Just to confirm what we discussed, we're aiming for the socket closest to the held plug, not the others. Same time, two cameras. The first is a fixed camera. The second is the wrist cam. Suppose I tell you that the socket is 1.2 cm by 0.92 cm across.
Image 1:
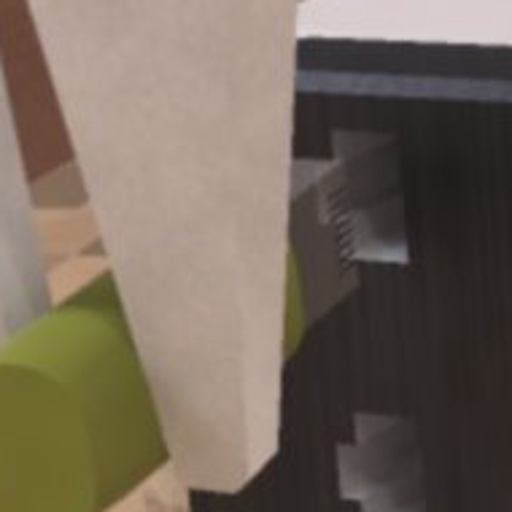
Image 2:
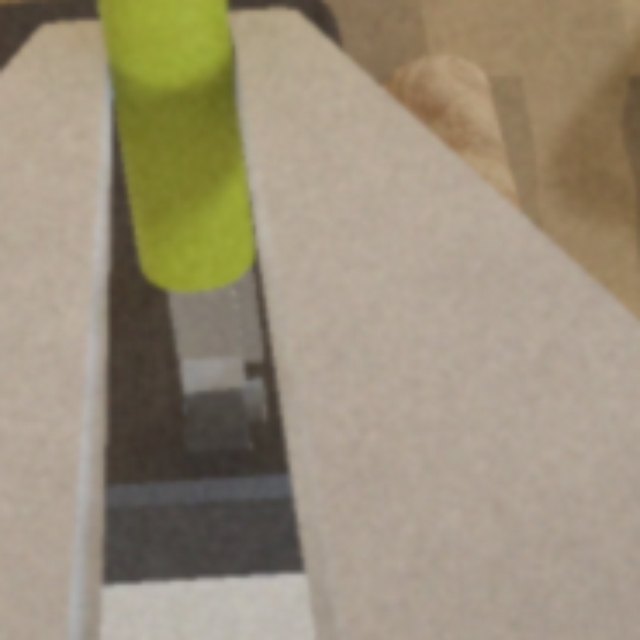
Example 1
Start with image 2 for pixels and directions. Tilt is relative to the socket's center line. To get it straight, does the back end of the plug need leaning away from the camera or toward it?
Toward the camera
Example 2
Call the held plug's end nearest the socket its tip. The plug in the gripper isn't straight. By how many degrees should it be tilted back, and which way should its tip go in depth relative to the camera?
6.3°, tip away from the camera
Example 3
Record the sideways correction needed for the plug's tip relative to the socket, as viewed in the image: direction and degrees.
Left, 3.9°
